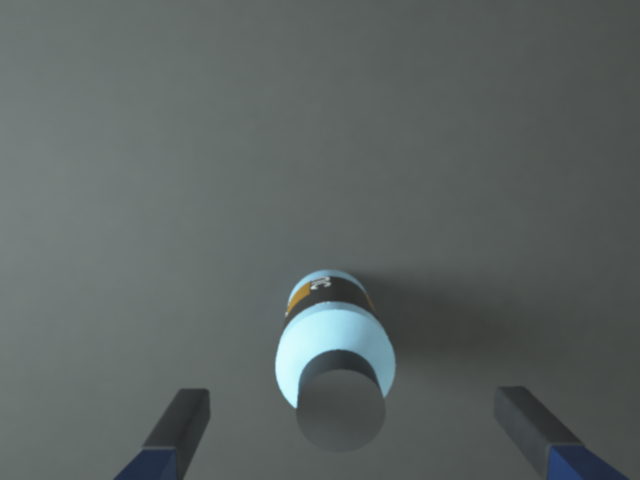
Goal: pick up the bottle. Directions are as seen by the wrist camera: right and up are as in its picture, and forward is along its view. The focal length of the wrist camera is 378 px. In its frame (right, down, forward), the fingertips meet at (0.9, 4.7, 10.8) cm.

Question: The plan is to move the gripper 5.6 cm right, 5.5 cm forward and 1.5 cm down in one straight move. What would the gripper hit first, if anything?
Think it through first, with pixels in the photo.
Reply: Path of the gripper's tip: (352, 402) to (472, 383)
Height above the table: 10.5 cm to 5.4 cm
After 3.4 cm, a finger hits the bottle at (298, 390).
Answer: The bottle

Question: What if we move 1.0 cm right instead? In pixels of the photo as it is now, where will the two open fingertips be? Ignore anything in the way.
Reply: (247, 404) and (529, 402)

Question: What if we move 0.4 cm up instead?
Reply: (210, 390) and (493, 388)

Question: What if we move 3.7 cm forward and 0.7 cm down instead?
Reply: (238, 380) and (449, 378)

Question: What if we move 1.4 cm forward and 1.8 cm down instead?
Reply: (223, 442) and (473, 440)
